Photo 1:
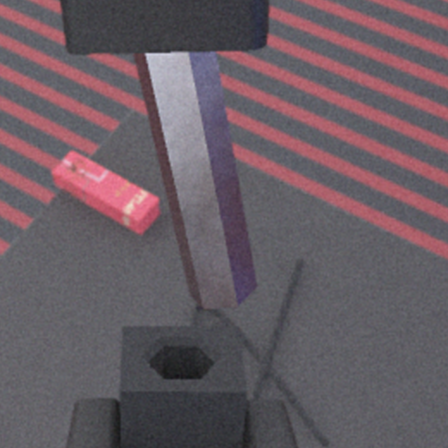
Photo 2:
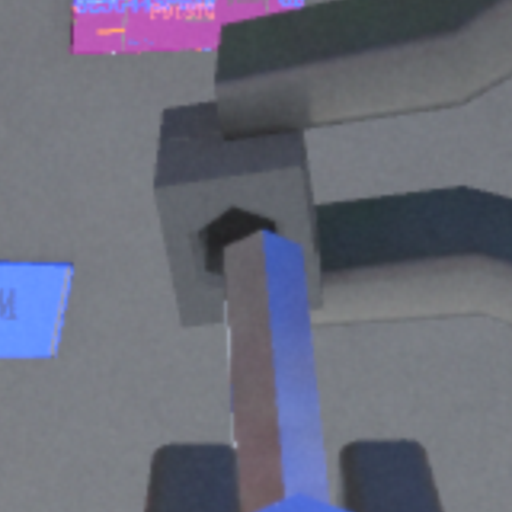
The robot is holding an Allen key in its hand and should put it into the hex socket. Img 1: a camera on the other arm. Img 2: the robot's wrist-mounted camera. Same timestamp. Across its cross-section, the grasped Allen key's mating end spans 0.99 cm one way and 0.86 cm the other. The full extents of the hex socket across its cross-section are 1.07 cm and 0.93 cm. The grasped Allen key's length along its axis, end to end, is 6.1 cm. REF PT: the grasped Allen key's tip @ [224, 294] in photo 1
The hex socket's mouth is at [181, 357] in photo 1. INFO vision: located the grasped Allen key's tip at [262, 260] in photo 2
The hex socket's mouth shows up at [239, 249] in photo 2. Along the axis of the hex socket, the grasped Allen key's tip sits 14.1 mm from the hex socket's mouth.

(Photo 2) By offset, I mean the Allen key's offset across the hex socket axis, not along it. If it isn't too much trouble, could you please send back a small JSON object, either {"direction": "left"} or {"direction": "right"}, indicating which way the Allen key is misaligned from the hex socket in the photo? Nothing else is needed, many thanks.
{"direction": "right"}
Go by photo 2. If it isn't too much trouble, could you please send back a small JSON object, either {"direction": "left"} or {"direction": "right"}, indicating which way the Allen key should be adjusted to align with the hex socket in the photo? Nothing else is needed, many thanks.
{"direction": "left"}
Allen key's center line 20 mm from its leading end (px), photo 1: [198, 170]
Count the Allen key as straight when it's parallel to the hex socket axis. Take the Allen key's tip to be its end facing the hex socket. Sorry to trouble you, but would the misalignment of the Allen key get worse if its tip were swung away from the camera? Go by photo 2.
No
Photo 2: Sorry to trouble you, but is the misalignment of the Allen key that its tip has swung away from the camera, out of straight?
No
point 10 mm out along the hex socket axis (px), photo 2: [238, 290]
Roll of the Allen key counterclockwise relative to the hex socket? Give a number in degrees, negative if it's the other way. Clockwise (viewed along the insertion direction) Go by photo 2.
-8.8
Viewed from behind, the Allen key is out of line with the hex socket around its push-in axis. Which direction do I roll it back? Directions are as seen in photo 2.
Counterclockwise
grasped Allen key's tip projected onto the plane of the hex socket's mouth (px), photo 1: [218, 371]
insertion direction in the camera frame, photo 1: [0.02, 0.78, 0.63]
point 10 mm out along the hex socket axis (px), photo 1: [183, 304]
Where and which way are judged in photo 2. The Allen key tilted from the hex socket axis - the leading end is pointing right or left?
left
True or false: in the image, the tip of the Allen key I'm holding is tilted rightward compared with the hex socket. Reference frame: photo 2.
False
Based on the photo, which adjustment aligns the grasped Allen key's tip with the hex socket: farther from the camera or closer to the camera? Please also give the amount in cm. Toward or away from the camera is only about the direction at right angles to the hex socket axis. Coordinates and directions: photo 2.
0.61 cm farther
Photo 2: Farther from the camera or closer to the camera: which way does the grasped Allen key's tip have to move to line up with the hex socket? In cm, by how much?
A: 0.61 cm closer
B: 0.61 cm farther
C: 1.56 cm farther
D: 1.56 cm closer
B
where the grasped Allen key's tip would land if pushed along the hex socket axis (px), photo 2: [262, 204]
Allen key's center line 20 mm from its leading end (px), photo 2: [272, 389]
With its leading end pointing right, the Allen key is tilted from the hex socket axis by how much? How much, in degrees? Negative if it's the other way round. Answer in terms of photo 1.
13.1
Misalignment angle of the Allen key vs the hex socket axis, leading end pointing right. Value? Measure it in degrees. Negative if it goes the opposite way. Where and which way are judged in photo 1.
13.1
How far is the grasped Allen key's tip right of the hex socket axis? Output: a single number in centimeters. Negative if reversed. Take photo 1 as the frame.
0.58
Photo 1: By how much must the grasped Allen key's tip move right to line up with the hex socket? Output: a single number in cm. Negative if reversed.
-0.58
